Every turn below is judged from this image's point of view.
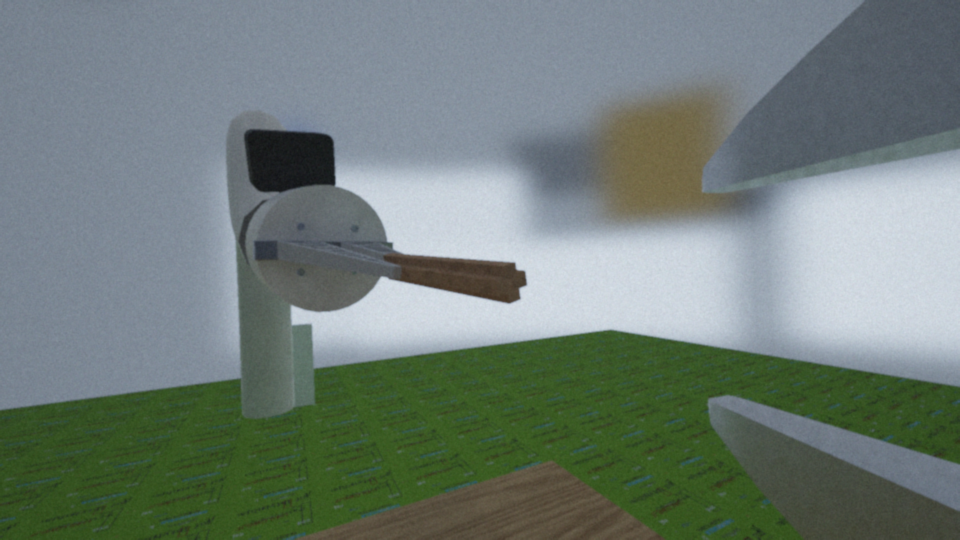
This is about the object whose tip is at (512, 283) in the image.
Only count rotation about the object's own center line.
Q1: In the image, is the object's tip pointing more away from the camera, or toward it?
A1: Toward

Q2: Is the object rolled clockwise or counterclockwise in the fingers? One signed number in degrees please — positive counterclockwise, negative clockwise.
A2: 13

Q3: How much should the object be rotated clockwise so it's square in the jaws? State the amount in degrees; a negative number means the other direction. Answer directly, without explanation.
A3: 13
